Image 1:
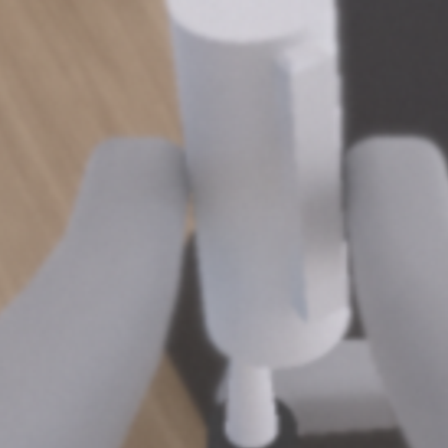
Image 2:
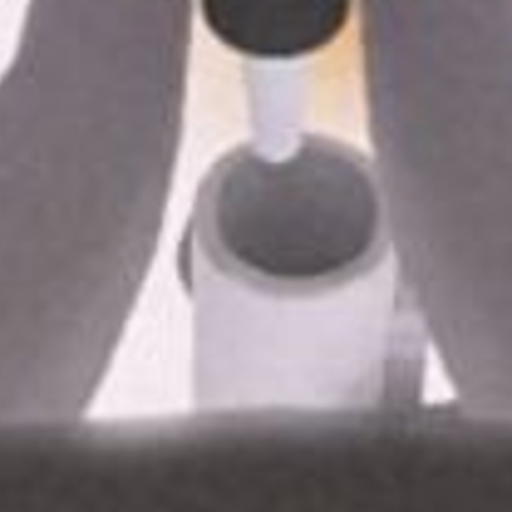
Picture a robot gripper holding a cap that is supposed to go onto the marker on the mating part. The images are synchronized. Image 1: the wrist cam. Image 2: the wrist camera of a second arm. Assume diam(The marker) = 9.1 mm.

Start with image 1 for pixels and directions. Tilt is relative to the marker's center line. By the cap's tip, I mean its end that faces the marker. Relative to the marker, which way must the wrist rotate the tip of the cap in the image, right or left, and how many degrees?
Left, 3 degrees
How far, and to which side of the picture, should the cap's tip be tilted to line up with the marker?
3° to the left
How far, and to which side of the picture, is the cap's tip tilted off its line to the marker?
3° to the right
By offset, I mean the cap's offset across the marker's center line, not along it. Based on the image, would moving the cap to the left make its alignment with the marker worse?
No
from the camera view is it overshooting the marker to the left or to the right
to the right
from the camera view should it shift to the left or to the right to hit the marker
to the left
